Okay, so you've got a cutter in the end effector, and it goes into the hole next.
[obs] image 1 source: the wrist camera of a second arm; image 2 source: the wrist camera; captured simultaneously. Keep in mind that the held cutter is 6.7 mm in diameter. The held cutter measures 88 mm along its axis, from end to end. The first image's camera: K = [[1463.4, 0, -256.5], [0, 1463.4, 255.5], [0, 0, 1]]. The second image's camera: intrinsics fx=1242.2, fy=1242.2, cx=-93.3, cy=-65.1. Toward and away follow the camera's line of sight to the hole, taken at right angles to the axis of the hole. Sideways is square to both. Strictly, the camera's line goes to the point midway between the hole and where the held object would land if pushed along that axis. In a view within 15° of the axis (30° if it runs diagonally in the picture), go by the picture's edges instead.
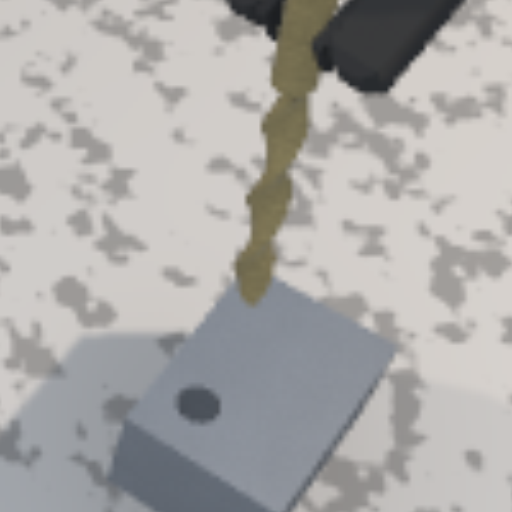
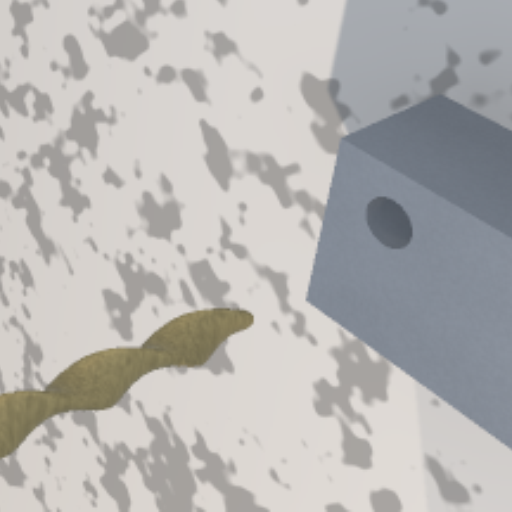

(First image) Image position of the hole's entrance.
(198, 404)

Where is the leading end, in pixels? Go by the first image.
(248, 290)

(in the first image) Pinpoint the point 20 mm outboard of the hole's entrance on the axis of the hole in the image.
(219, 349)

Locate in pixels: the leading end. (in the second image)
(236, 320)

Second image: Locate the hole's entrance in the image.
(388, 222)

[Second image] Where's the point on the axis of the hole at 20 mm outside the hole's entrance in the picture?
(302, 267)

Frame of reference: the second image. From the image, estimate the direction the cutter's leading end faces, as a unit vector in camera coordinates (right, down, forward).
[0.81, -0.12, 0.57]

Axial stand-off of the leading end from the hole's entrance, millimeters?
36.3 mm

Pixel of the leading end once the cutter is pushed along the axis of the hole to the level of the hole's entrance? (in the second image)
(401, 233)

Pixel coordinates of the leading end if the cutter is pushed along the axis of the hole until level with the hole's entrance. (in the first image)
(206, 397)

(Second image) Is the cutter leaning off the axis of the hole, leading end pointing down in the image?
Yes

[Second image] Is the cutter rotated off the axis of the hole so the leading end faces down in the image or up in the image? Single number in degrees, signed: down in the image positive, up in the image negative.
2

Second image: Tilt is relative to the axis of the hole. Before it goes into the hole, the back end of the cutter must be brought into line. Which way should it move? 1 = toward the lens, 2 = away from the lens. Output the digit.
2

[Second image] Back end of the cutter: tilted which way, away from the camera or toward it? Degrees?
Toward the camera, 5°

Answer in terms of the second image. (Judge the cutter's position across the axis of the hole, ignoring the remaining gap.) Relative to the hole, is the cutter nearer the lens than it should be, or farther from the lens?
Nearer

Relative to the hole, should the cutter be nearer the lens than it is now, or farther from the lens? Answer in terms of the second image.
Farther

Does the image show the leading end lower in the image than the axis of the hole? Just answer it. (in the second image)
Yes

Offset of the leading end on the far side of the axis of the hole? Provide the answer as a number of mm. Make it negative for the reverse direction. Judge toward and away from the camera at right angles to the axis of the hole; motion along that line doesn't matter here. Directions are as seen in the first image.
2.2

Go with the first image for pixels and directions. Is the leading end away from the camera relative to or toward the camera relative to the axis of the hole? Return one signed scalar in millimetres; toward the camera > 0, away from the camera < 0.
-2.2
